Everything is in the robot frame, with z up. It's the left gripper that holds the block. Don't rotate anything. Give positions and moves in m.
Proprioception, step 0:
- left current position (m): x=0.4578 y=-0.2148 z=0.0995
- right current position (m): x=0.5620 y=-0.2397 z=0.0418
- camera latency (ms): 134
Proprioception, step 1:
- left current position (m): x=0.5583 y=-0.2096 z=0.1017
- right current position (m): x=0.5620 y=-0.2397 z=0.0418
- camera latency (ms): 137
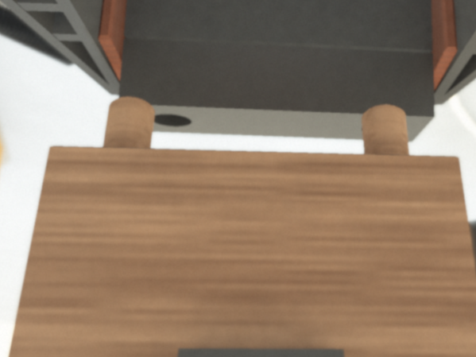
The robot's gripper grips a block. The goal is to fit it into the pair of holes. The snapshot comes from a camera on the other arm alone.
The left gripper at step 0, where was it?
x=0.4578 y=-0.2148 z=0.0995
